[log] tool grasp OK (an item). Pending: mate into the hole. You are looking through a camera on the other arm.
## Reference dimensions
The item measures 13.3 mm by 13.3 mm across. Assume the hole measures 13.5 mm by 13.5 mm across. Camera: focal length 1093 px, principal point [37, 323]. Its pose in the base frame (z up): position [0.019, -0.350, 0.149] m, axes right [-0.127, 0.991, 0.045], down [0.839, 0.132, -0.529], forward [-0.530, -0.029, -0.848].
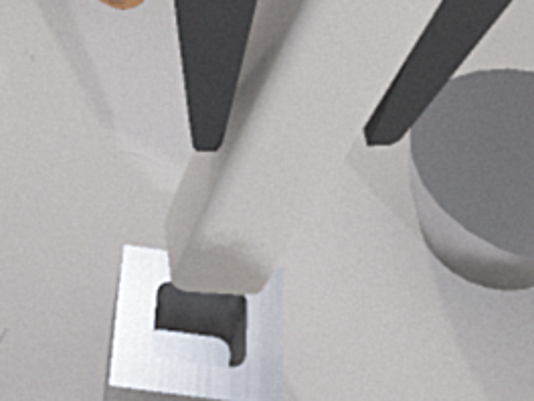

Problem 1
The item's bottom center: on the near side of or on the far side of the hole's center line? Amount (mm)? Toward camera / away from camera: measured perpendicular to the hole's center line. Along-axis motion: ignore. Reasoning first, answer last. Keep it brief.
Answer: Bottom at [213, 251], hole at [200, 323]
Gap along the axis ≈ 12.0 mm
Pushed straight in, it lands at [198, 300]
Its miss has a component of 21.5 px to the far side
Scale that way ≈ 5.75 px/mm
Offset = 21.5 / 5.75 = 3.7 mm
So: Far side, 3.7 mm

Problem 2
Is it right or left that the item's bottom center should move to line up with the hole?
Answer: Right

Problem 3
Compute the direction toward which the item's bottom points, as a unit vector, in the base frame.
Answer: [-0.01, -0.11, -0.99]

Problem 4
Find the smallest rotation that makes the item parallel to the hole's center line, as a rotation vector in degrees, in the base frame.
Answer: [6, -1, 0]

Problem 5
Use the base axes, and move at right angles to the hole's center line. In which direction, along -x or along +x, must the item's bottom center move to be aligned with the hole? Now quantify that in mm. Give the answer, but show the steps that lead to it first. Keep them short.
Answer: Move right ≈ 1.2 mm, along [0.20, 0.98, 0.00]
Move to the far side ≈ -3.7 mm, along [-0.98, 0.20, 0.00]
x: 1.2 × 0.2 + -3.7 × -0.98 = 3.9 mm
So: +x, 3.9 mm

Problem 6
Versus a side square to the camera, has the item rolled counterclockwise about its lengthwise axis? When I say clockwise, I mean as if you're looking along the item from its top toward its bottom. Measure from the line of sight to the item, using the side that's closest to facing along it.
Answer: Yes

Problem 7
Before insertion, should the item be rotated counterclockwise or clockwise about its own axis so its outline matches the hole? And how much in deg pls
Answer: Clockwise, 9°

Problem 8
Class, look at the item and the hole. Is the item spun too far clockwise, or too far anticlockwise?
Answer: anticlockwise

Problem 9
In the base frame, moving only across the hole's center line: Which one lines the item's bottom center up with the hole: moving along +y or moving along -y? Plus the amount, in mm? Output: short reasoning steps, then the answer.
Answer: Move right ≈ 1.2 mm, along [0.20, 0.98, 0.00]
Move to the far side ≈ -3.7 mm, along [-0.98, 0.20, 0.00]
y: 1.2 × 0.98 + -3.7 × 0.2 = 0.4 mm
So: +y, 0.4 mm
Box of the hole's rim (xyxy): [149, 278, 248, 370]
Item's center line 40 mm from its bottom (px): [324, 38]
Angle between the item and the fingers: 10°
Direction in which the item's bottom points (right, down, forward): [-0.15, 0.50, 0.85]
